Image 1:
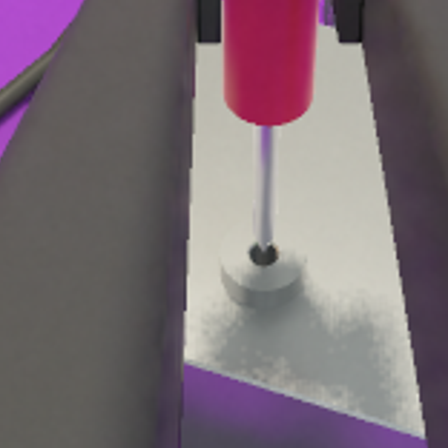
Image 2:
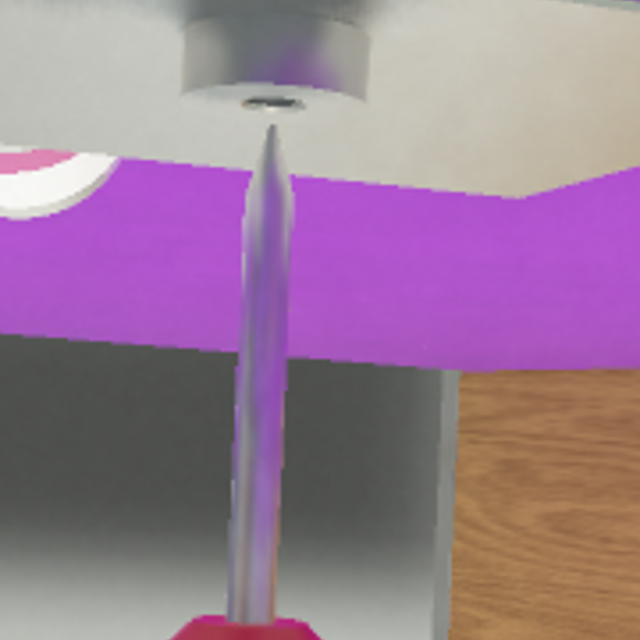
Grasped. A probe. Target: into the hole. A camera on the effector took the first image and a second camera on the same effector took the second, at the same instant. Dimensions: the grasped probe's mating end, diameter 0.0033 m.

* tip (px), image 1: (263, 251)
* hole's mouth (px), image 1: (263, 252)
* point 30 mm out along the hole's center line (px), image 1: (267, 120)
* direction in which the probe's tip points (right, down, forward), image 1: [0.00, 0.77, 0.64]
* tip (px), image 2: (273, 124)
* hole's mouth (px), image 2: (273, 105)
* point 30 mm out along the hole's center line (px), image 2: (253, 548)
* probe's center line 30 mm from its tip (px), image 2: (252, 570)
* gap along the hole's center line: 1 mm
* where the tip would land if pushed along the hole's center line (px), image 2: (274, 103)
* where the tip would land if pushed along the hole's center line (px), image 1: (263, 256)
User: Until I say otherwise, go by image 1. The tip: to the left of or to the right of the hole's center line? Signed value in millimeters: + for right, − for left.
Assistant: 0
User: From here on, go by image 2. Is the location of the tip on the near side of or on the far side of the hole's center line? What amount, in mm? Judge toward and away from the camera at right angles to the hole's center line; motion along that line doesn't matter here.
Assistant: near side, 1 mm
